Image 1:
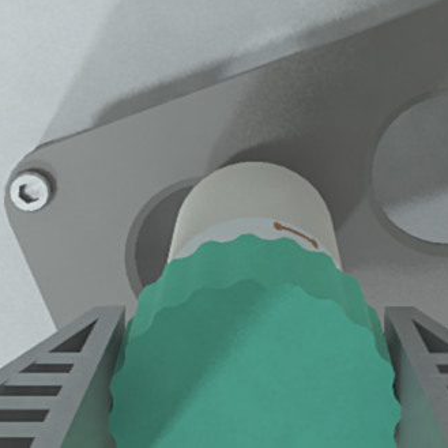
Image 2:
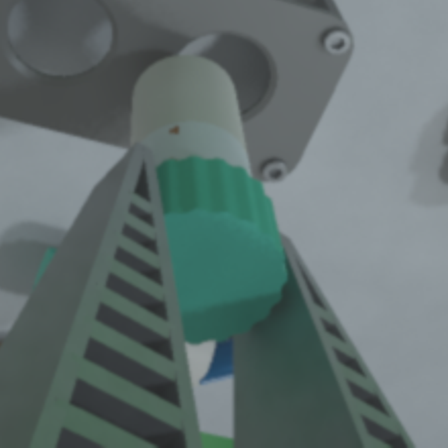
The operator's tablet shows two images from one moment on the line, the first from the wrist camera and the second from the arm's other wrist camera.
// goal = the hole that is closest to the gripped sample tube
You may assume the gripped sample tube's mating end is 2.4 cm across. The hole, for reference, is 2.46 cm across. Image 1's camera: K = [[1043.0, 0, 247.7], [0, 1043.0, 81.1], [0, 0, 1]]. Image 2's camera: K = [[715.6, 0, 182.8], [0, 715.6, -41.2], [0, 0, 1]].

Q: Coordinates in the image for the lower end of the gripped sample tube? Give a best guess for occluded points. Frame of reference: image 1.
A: (254,236)

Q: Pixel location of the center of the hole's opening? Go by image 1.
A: (211,259)

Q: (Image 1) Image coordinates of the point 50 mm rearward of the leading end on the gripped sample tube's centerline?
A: (253,401)

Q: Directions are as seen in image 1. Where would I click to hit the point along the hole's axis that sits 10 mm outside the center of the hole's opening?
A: (208,283)

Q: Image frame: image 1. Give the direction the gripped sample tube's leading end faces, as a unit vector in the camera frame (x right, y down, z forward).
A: [0.01, -0.20, 0.98]

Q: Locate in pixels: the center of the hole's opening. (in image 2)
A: (220,80)

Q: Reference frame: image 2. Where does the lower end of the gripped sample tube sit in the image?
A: (184,97)

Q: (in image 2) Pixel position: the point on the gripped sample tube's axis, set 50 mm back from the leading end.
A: (195,264)

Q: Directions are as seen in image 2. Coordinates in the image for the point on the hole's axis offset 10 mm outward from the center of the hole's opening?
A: (224,104)

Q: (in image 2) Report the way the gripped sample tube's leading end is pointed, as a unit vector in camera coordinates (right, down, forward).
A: [-0.04, -0.39, 0.92]

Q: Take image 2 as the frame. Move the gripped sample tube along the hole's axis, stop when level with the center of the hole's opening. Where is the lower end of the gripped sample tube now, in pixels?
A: (183,82)

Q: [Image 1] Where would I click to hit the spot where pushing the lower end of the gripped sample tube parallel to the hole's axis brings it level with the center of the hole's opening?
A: (254,222)

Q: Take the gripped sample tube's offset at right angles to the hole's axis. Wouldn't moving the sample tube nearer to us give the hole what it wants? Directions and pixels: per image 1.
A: No

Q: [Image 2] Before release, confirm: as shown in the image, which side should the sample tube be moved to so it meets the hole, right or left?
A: Right

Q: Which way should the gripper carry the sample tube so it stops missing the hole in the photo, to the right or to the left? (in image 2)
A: It should carry it to the right.
